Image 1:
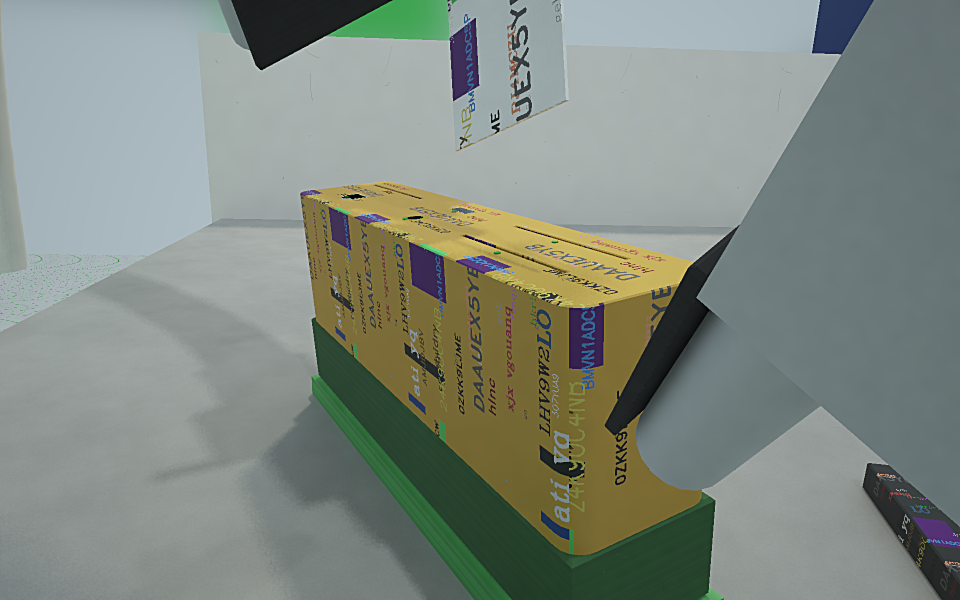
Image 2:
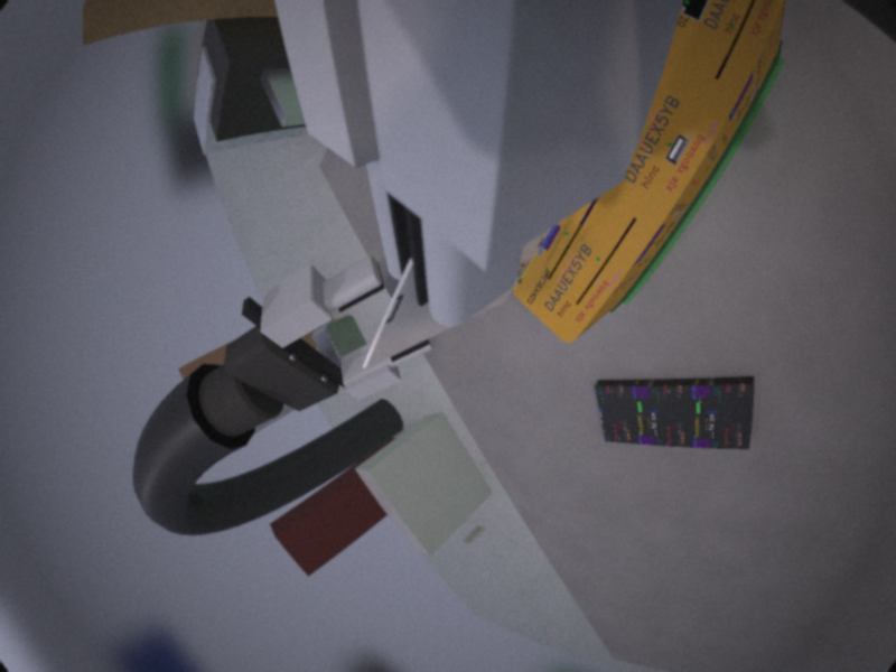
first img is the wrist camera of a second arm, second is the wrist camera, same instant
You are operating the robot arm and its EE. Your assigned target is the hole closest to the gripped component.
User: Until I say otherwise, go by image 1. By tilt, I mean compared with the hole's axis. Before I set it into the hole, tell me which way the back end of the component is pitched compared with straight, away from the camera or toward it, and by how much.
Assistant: Away from the camera by 18°
